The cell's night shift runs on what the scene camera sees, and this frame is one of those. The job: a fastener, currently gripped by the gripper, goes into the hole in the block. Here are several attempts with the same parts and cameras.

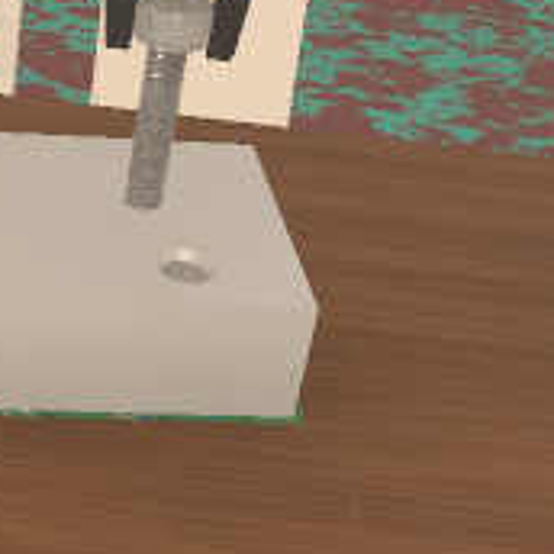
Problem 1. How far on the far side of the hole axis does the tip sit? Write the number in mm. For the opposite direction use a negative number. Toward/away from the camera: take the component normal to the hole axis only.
-2
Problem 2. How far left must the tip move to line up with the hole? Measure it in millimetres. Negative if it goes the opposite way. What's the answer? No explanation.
-8
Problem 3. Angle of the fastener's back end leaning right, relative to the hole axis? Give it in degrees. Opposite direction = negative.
0
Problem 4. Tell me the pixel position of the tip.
(142, 202)
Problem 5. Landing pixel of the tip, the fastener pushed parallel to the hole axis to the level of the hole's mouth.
(132, 262)

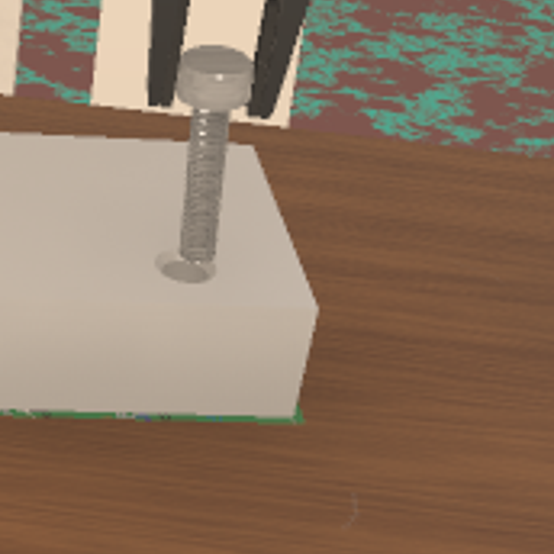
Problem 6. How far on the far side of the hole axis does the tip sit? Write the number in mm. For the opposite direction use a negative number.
4
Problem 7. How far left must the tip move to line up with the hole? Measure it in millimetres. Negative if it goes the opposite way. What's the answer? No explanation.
1
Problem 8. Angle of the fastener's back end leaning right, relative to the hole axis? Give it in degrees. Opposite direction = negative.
-4
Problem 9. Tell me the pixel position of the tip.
(197, 254)
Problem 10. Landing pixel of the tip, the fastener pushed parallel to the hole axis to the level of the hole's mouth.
(196, 256)

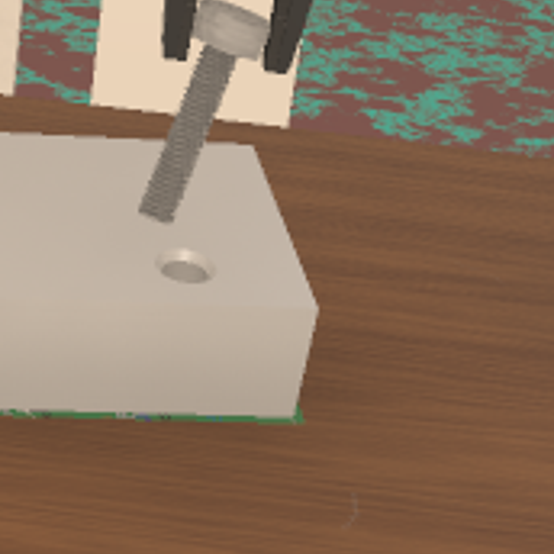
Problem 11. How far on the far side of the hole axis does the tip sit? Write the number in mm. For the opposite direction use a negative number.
-2
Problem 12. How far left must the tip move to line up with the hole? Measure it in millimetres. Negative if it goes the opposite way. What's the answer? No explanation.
-6
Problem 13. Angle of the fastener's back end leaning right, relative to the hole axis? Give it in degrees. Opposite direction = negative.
12
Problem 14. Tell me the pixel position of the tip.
(154, 216)
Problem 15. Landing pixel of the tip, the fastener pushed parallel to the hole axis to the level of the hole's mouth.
(146, 264)

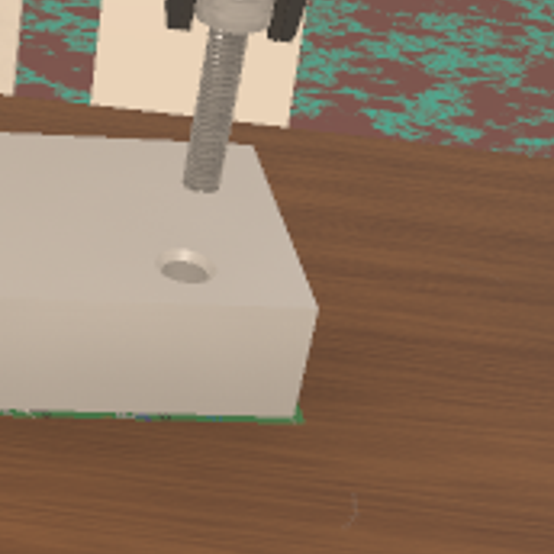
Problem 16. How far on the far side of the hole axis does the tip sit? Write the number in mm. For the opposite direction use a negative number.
0
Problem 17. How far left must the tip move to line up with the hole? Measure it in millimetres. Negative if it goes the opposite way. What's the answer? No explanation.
0
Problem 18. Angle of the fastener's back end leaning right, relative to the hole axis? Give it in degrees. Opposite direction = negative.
0
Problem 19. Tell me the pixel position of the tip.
(200, 184)
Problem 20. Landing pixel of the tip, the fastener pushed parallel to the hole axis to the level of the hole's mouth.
(185, 266)

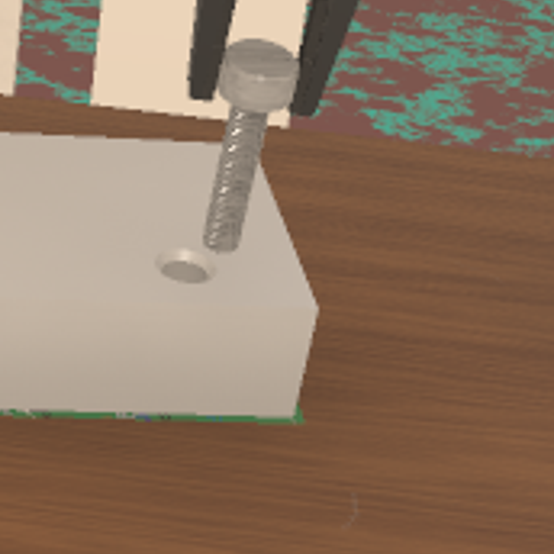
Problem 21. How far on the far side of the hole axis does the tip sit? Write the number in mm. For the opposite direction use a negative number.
1
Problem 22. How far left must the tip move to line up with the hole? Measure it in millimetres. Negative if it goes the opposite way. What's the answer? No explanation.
5
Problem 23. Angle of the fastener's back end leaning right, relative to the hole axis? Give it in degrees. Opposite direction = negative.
1
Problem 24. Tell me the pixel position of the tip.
(220, 242)
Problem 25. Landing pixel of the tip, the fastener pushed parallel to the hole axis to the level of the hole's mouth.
(215, 269)
